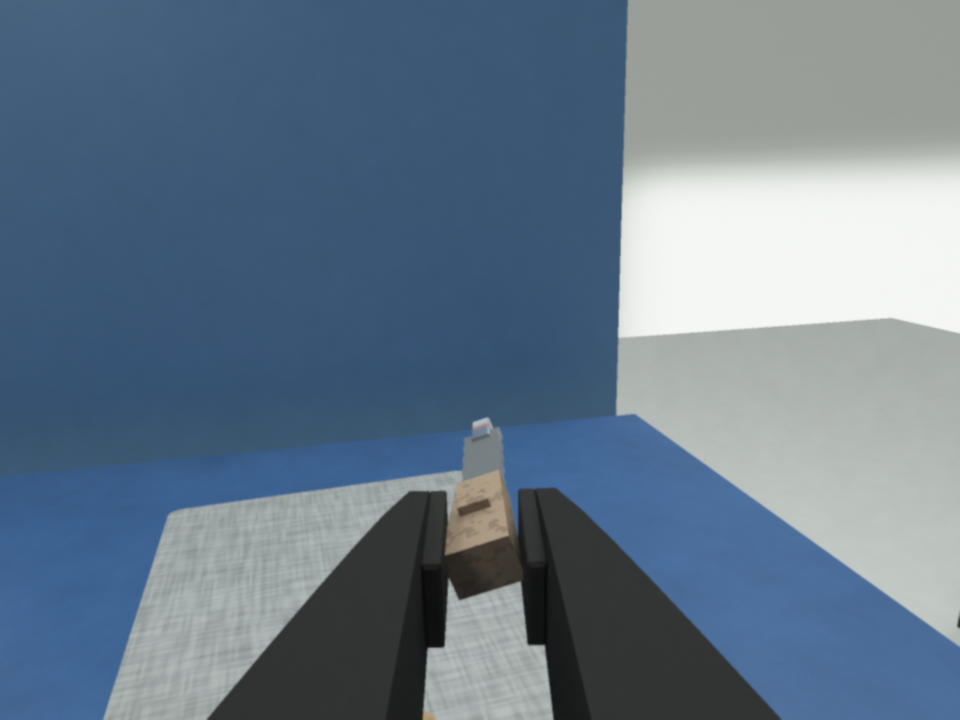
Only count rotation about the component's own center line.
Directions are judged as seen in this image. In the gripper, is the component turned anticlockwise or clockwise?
anticlockwise

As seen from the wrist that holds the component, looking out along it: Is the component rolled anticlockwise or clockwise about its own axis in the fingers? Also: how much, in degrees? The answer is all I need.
anticlockwise, 19°
